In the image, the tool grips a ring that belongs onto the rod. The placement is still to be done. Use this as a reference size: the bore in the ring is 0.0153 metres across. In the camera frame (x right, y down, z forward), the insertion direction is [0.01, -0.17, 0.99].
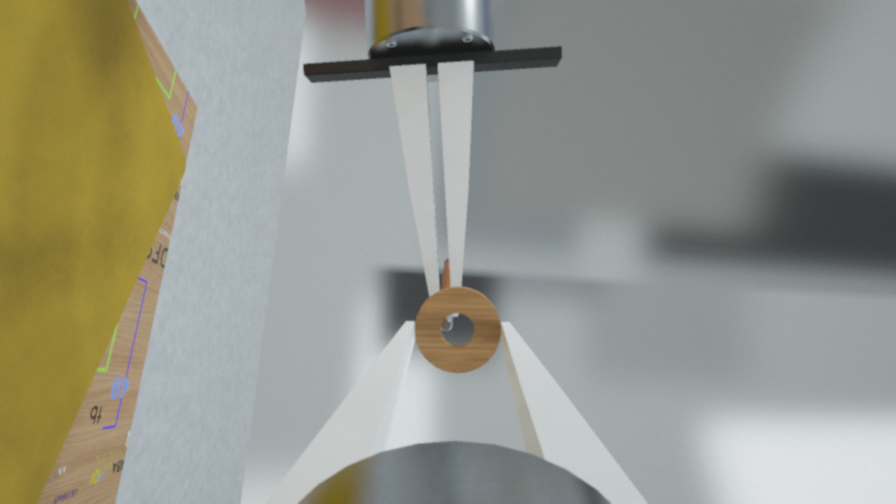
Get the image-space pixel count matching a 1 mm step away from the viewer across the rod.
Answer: 2.1

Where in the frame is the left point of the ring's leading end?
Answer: [415, 327]

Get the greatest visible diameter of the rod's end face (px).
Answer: 10 px

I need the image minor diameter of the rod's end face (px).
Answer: 10 px

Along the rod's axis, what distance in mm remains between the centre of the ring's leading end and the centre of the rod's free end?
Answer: 4.1 mm

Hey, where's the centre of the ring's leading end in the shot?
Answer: [457, 328]

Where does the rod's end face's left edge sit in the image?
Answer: [440, 325]

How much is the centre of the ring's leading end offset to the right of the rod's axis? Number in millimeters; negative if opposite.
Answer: 5.4

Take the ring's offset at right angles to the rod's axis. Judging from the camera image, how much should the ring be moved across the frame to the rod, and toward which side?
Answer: 5.4 mm toward the left

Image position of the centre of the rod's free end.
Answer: [445, 325]

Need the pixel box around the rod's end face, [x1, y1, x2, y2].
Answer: [440, 320, 450, 330]

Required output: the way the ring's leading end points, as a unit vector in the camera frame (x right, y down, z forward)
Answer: [0.02, -0.05, 1.00]

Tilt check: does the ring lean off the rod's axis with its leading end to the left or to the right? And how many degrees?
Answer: Right, 1°

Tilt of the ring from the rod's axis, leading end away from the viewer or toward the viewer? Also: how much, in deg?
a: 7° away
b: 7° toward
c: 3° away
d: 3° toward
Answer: a
